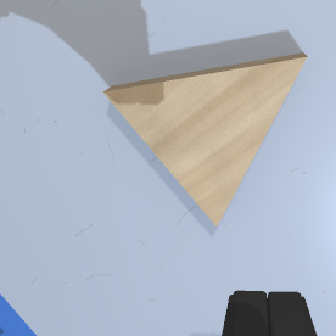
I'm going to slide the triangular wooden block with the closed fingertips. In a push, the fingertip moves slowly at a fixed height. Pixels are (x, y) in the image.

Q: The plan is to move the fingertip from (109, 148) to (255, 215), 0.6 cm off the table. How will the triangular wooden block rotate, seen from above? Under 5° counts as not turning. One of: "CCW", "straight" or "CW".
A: CCW
